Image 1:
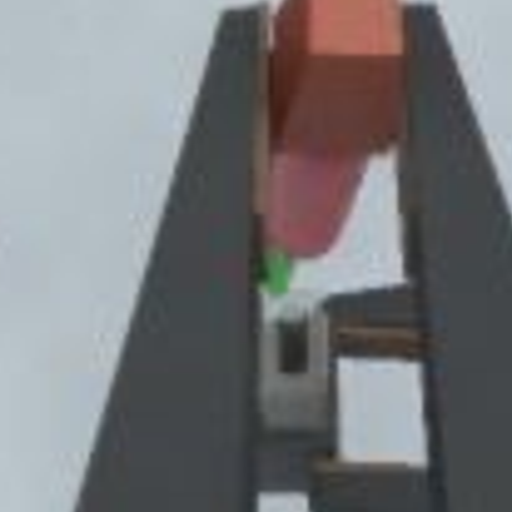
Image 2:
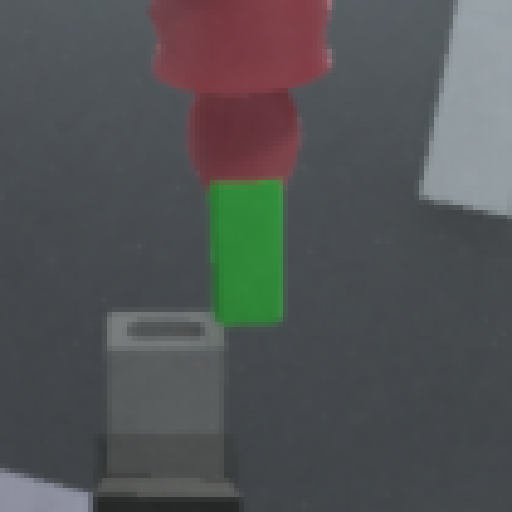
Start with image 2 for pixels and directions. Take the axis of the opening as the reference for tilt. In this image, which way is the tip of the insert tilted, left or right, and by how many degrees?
Right, 2 degrees
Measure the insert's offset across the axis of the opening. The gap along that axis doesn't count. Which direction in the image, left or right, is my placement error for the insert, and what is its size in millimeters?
Right, 7.7 mm
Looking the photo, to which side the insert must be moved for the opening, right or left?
Left
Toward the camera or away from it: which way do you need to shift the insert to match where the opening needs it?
Toward
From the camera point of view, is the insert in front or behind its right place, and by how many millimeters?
Behind, 2.1 mm
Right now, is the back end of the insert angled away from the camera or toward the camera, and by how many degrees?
Toward the camera, 8 degrees
